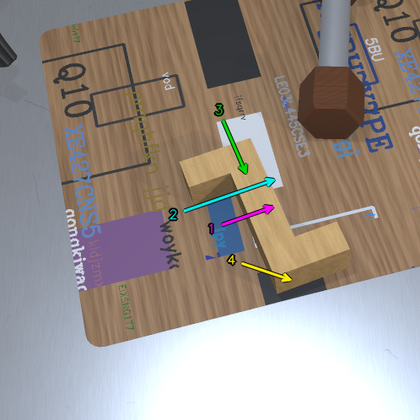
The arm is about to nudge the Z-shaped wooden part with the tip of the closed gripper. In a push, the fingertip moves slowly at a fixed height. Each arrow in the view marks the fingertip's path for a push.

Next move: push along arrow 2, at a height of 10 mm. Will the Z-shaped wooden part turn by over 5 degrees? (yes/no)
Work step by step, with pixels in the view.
The push goes from [184, 210] to [273, 180].
In the view, it goes mostly right.
The center of mass is at [263, 213].
The push's line passes above the center of mass.
Pushing right, above the center of mass, turns it clockwise.
Answer: yes
